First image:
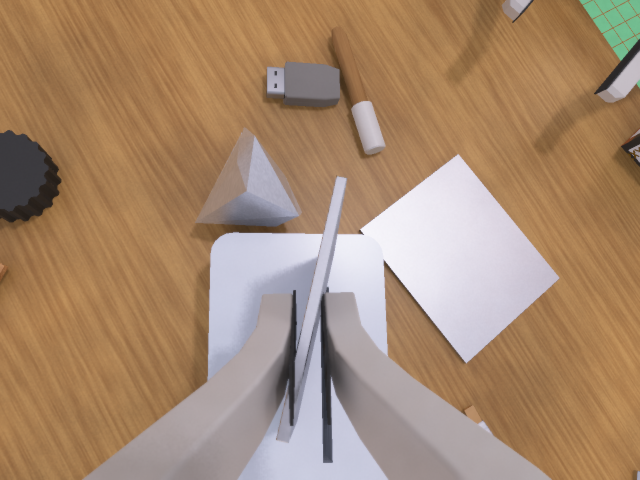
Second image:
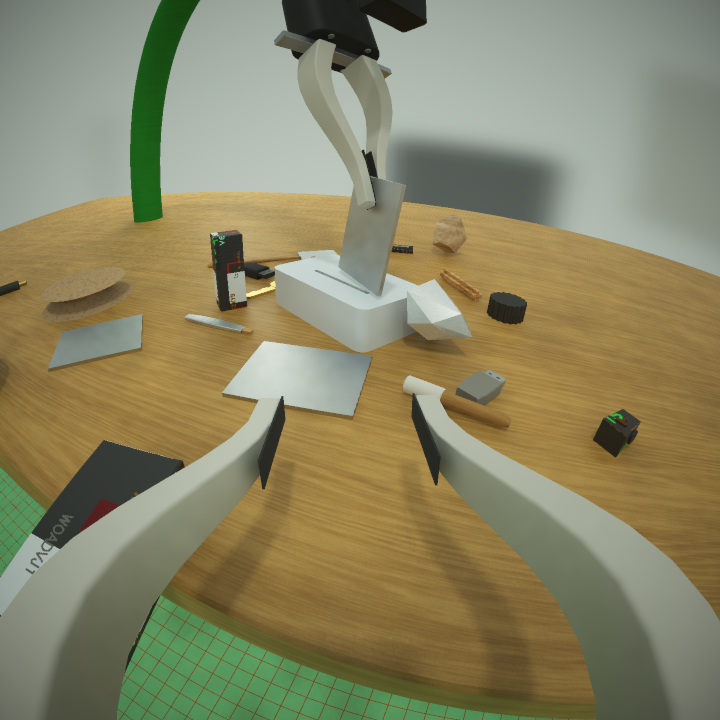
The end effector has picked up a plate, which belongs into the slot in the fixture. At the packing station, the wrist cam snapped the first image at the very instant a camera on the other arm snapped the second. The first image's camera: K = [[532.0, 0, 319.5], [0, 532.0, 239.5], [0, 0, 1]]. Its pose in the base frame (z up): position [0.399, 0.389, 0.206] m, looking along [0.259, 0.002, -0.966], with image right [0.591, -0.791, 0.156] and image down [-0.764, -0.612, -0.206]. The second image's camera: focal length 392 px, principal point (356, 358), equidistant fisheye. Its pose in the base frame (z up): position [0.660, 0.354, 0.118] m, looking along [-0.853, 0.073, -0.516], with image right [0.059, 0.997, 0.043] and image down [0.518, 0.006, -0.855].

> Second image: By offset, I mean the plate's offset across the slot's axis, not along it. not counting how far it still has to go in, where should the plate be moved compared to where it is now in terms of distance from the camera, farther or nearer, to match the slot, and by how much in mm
farther, 7 mm
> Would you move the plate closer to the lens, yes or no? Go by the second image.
No
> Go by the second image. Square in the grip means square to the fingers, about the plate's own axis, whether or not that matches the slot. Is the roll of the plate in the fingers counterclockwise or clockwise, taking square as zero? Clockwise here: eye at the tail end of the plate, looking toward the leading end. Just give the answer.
clockwise
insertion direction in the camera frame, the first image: [-0.16, 0.21, 0.97]
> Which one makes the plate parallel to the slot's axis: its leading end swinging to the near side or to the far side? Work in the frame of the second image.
far side
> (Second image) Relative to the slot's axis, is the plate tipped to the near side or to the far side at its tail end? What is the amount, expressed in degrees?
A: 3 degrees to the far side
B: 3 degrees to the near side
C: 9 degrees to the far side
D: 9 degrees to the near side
A
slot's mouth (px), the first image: (326, 371)
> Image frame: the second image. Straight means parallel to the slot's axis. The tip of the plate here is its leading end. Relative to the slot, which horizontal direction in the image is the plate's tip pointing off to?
Left
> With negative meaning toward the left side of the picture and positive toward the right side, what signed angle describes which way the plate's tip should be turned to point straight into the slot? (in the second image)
+8°
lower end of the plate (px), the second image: (357, 280)
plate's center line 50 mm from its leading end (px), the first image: (313, 311)
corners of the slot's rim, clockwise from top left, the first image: (319, 286), (328, 286), (332, 462), (323, 463)
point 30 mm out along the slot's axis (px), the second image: (341, 237)
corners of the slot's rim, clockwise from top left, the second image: (313, 270), (317, 269), (370, 293), (366, 294)
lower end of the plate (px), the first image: (312, 332)
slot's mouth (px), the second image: (340, 280)
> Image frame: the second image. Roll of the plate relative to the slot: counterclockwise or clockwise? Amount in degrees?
clockwise, 14 degrees
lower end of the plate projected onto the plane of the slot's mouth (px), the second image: (357, 284)
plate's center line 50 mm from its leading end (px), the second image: (373, 205)
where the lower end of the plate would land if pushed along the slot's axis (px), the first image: (311, 333)
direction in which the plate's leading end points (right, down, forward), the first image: [-0.02, 0.27, 0.96]
